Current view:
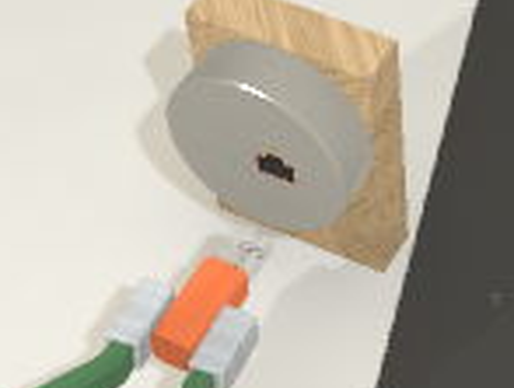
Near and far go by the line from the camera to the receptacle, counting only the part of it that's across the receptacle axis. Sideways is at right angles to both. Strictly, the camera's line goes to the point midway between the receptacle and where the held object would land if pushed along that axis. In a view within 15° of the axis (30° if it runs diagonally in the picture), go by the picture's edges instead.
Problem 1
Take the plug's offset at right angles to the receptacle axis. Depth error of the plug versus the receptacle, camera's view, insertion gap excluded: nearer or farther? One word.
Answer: farther
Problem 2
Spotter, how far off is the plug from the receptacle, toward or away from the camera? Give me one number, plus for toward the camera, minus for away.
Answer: -14 mm
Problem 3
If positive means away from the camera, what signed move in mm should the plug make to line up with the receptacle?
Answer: -14 mm
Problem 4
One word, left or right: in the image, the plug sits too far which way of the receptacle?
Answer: right
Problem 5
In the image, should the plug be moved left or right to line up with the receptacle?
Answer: Left
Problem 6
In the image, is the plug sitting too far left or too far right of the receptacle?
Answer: Right
